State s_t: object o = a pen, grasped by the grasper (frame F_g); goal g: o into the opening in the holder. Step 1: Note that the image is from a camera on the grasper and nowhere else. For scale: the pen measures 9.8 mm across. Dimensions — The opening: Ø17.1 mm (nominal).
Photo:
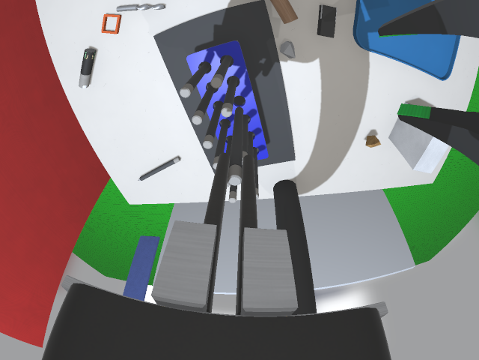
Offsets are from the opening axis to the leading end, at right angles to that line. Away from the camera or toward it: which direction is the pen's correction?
Away from the camera.
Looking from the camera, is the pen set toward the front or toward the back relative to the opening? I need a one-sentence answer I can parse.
It is set toward the front.
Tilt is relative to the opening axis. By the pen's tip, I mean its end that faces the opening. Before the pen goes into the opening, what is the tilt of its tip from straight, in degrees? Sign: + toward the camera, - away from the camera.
-2°
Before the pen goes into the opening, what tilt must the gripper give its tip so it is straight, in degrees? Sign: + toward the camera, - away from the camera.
+2°
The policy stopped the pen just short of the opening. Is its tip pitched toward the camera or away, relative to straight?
Its tip is pitched away from the camera.
